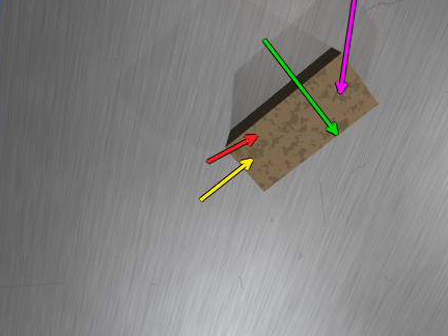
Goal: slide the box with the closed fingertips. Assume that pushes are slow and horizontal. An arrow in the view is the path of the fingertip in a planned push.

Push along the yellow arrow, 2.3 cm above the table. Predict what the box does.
It slides along with almost no turn.
